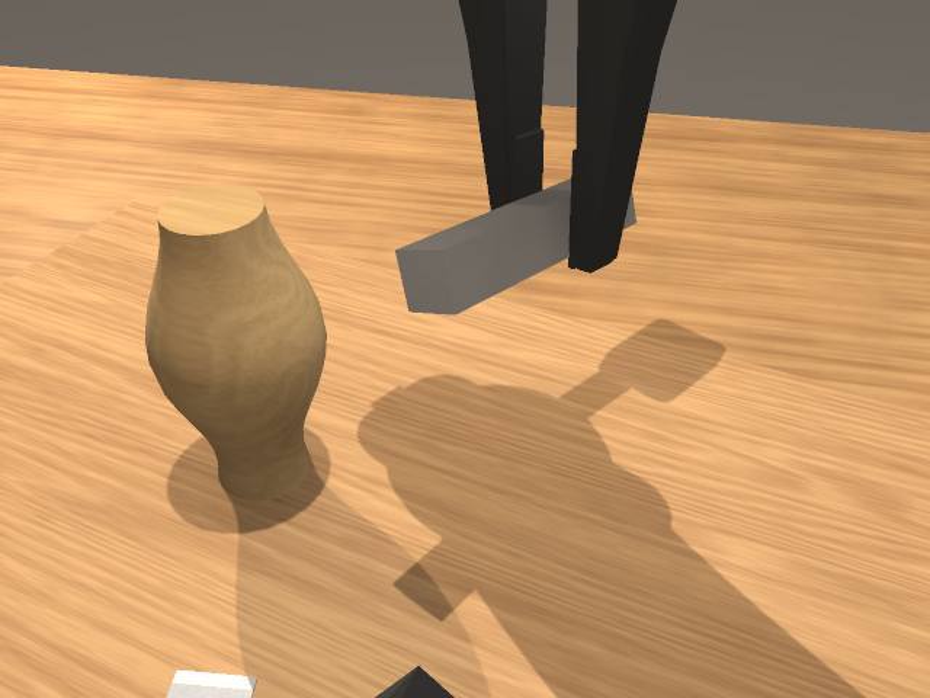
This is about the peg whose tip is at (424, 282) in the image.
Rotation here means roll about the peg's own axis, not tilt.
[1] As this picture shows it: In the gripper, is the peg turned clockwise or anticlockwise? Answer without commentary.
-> anticlockwise
